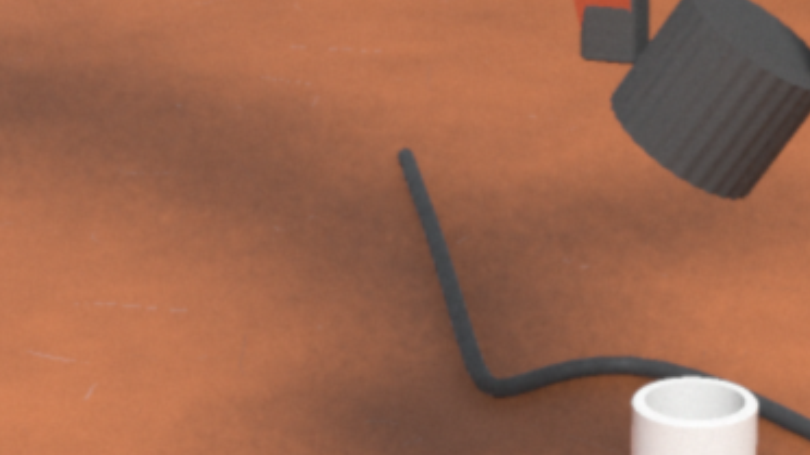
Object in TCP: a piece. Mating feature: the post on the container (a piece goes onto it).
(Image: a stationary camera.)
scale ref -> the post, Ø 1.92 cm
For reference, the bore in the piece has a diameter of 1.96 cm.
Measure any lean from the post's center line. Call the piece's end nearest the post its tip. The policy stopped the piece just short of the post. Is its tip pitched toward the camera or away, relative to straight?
Its tip is pitched away from the camera.
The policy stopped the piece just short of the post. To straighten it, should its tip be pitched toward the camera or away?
Its tip should be pitched toward the camera.
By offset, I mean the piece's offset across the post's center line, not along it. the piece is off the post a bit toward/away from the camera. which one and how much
away, 1.5 mm
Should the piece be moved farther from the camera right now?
No
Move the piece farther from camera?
No
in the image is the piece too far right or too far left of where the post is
too far left
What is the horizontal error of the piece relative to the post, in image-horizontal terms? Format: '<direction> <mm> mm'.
left 3.2 mm
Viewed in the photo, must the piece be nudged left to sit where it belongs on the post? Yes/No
No
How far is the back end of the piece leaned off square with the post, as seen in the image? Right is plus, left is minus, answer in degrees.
33.2°
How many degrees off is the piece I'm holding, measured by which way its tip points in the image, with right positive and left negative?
-33.2°
